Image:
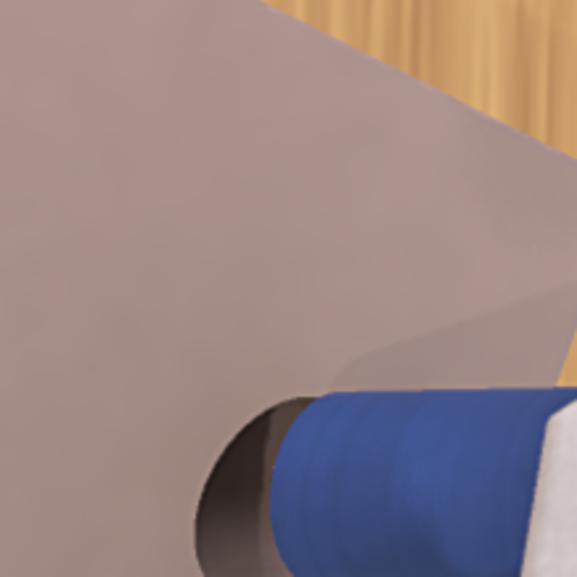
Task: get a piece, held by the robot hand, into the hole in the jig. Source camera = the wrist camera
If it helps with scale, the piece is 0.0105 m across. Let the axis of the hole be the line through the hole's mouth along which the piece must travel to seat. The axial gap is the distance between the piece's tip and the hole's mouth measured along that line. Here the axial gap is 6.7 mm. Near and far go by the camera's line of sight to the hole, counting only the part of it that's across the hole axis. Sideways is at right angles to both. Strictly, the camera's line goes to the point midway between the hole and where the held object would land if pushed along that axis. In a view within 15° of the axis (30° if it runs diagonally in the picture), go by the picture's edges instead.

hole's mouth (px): x=283, y=498
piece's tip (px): x=328, y=488
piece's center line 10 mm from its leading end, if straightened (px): x=447, y=543
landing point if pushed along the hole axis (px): x=257, y=454
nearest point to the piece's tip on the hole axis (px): x=354, y=533
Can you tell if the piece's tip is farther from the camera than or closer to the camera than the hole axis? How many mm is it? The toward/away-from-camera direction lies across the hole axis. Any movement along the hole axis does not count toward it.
closer, 3.5 mm
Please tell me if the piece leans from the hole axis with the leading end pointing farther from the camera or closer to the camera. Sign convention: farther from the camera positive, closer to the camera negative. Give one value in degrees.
-4.1
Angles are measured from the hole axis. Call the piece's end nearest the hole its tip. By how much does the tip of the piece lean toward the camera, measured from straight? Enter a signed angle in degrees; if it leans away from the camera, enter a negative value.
4.1°
